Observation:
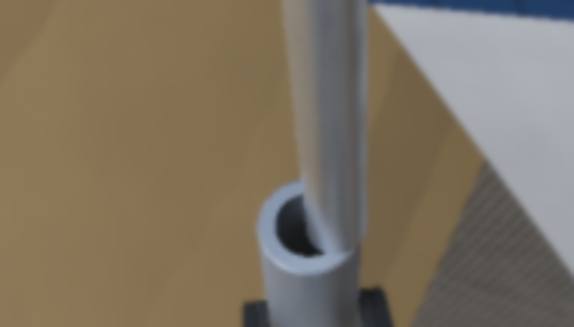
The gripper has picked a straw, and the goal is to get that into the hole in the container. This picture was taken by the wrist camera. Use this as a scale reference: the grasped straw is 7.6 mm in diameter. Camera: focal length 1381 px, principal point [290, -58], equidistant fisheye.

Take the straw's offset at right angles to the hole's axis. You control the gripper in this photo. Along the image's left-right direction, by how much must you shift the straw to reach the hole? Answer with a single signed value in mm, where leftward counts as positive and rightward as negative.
+3.4 mm
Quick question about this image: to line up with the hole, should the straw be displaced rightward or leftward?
It should be displaced leftward.
